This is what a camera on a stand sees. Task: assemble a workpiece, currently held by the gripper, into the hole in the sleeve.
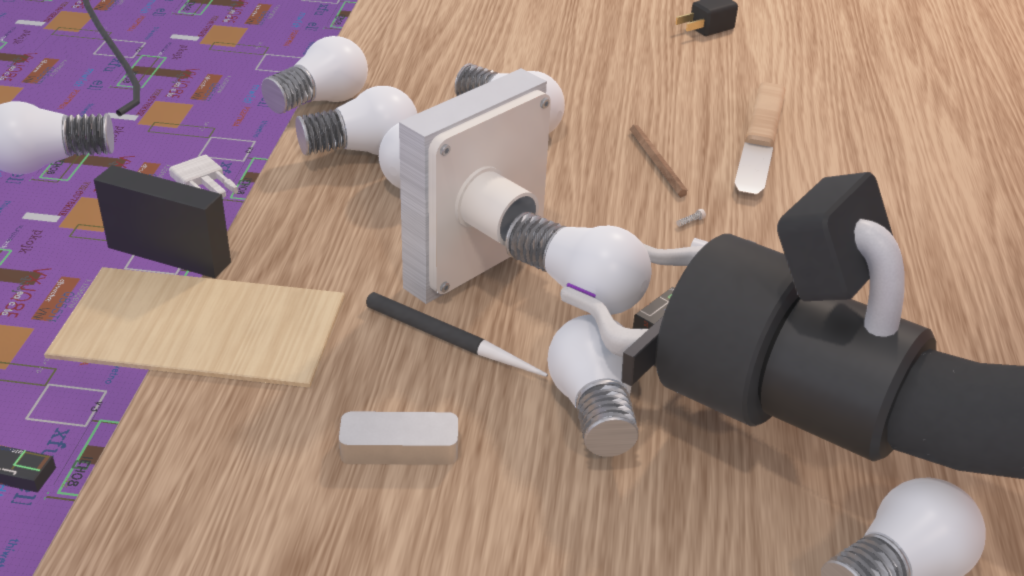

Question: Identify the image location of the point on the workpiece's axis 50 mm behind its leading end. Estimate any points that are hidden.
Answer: (599, 267)
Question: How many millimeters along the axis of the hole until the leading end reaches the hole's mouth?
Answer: 1.8 mm
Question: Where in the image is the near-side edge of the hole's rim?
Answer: (505, 211)
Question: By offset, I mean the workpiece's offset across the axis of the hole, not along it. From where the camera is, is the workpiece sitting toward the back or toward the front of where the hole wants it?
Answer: back
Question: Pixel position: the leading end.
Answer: (519, 234)
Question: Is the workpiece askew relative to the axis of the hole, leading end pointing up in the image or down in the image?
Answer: Down
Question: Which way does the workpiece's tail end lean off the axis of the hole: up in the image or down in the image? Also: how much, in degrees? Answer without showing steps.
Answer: Up, 7°
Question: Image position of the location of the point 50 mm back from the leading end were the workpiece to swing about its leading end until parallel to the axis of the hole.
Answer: (591, 277)
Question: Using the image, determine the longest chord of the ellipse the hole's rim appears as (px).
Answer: 51 px
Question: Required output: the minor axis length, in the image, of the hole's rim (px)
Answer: 29 px
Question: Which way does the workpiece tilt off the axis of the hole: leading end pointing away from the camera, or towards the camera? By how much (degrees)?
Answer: Towards, 3°
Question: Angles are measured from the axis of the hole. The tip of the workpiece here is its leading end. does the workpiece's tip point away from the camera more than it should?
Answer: no
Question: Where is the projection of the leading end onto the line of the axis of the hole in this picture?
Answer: (520, 221)
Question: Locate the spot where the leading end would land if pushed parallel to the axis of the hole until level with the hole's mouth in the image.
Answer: (516, 232)
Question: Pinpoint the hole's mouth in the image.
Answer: (518, 219)
